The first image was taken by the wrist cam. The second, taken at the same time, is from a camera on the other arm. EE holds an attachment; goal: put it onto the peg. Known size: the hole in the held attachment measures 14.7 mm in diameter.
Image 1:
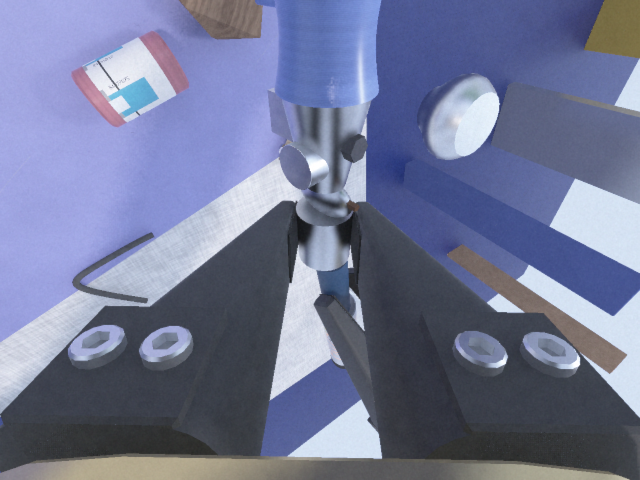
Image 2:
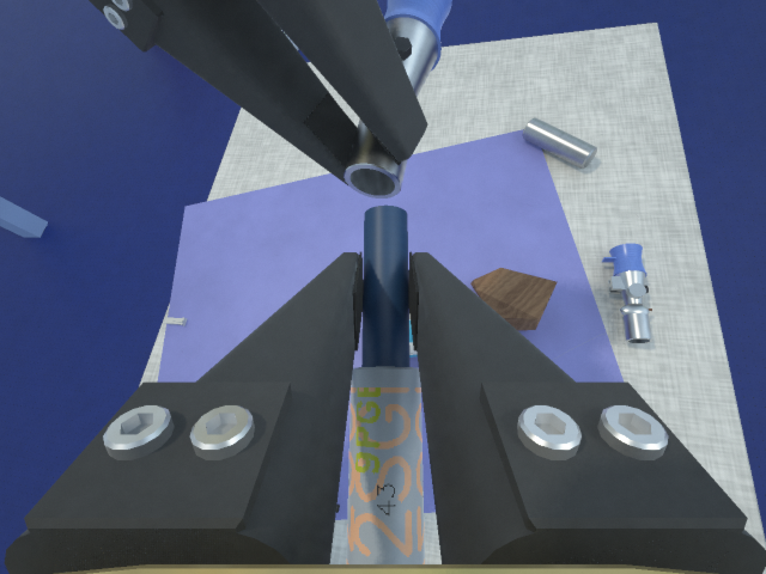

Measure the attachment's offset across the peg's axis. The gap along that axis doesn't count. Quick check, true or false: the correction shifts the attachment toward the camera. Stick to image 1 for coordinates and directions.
False

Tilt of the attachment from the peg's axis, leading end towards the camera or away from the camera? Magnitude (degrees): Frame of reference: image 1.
towards, 10°

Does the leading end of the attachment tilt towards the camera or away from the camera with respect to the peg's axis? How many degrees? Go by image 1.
towards, 10°

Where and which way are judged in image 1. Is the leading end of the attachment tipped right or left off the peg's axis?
left

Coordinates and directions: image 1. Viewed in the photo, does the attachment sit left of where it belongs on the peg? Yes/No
Yes

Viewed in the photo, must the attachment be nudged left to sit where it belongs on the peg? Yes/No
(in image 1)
No
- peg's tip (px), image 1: (330, 257)
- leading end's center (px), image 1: (324, 252)
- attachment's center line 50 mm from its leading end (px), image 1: (326, 120)
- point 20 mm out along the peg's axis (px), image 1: (326, 227)
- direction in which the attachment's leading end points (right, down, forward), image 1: [-0.01, 0.73, 0.68]
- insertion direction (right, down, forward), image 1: [0.10, 0.59, 0.80]
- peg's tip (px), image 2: (385, 215)
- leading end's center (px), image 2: (372, 182)
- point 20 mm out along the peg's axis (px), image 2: (385, 159)
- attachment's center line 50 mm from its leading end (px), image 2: (402, 65)
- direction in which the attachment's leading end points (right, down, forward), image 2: [-0.21, 0.93, -0.31]
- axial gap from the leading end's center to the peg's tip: 10.5 mm
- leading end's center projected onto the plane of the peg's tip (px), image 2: (372, 212)
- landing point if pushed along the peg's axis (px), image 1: (326, 266)
